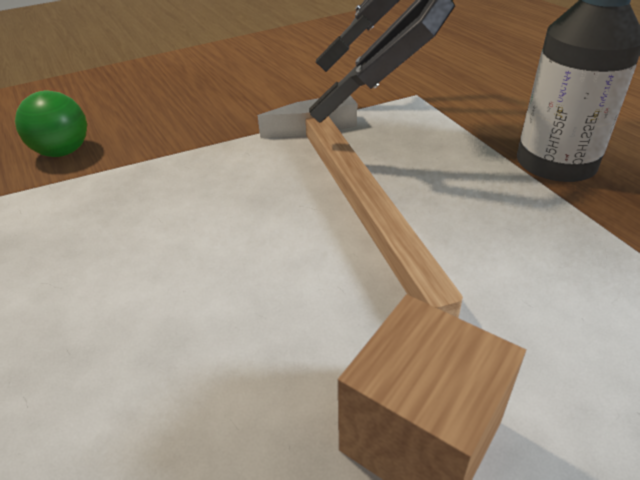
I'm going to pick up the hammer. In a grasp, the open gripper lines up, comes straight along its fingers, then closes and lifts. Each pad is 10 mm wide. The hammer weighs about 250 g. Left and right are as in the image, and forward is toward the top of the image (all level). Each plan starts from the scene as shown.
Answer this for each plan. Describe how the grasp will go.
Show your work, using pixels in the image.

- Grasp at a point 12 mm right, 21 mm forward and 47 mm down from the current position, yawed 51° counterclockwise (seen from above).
Open fingertips: (299, 115) and (372, 143)
Their height above the table: -9 mm
Way in: a finger hits the table at (307, 98).
Answer: A finger hits the table on the way in.

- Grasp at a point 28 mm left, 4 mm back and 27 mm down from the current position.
Open fingertips: (279, 149) and (289, 100)
Their height above the table: 11 mm
Way in: clear.
The fingers overlap it by 19 mm from their tips.
Width at the pads: 24 mm
Once gripped, the pads press on it about 10° from head-on.
Weight: about 250 g
Center of mass: (322, 126)
The pads can hold that.
Answer: It's held firmly, and lifts cleanly.
